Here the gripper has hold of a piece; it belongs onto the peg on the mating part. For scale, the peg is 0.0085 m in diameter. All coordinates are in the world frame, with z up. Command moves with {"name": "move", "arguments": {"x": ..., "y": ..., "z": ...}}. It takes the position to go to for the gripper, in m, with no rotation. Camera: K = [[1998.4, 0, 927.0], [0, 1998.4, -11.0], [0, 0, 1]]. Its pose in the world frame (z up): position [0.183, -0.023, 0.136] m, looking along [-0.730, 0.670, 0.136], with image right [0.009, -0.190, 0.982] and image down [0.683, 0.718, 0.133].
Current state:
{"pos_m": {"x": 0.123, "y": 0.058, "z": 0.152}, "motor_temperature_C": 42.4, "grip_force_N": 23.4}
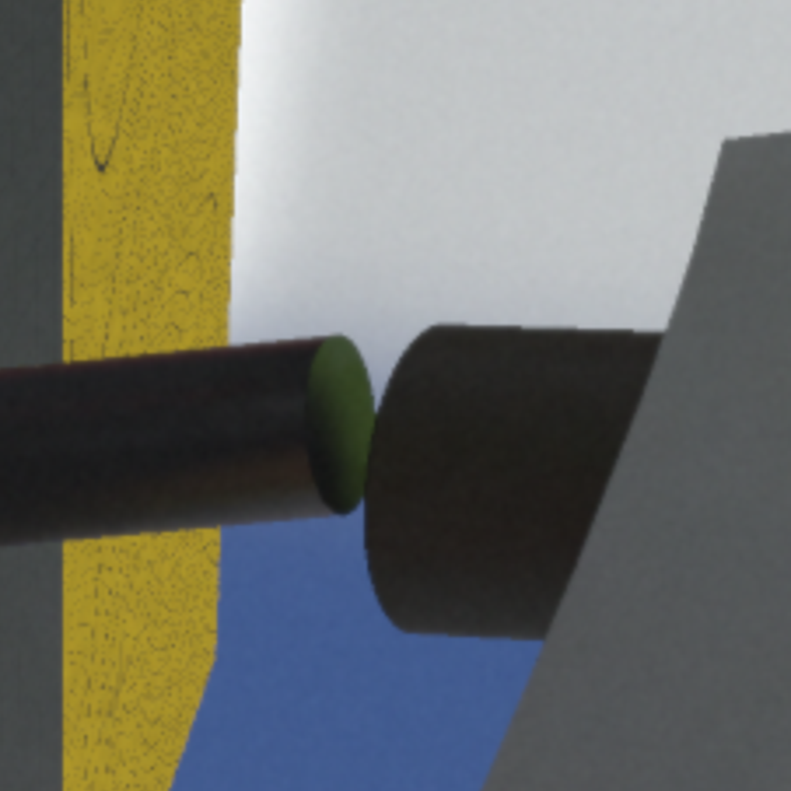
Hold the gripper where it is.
{"name": "move", "arguments": {"x": 0.123, "y": 0.058, "z": 0.152}}
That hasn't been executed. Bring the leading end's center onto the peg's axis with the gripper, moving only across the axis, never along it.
{"name": "move", "arguments": {"x": 0.122, "y": 0.055, "z": 0.151}}
